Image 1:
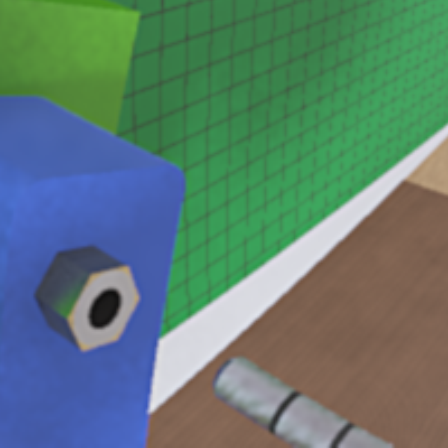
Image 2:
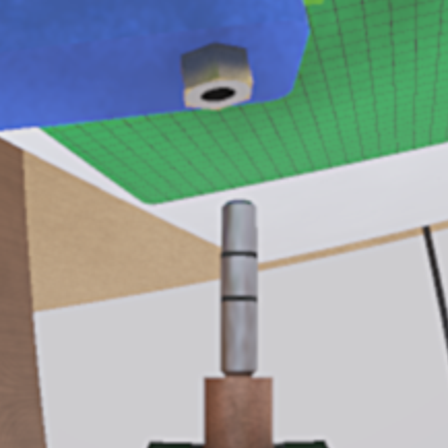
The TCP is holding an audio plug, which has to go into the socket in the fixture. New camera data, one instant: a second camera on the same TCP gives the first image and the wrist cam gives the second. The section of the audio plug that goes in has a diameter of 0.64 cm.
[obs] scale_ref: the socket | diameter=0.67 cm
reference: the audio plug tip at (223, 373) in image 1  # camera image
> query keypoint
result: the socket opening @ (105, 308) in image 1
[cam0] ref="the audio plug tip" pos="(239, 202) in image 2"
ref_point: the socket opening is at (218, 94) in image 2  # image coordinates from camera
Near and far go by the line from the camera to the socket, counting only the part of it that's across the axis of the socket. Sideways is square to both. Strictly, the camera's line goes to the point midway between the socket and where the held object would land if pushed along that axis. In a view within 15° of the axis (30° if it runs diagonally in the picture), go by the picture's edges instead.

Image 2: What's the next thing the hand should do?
Swing the audio plug's rear end 9° right and 2° towards the camera, pivoting on its leading end. Move the audio plug 0.7 mm left. Then push it straight in.
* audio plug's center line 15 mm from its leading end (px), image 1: (325, 437)
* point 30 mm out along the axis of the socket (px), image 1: (284, 412)
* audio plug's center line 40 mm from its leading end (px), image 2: (238, 435)
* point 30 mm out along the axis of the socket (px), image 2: (242, 255)
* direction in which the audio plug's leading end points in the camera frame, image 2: [0.01, -0.94, 0.35]
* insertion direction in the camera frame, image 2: [-0.14, -0.91, 0.39]
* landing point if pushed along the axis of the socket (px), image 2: (222, 94)
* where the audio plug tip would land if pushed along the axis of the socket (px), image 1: (107, 303)
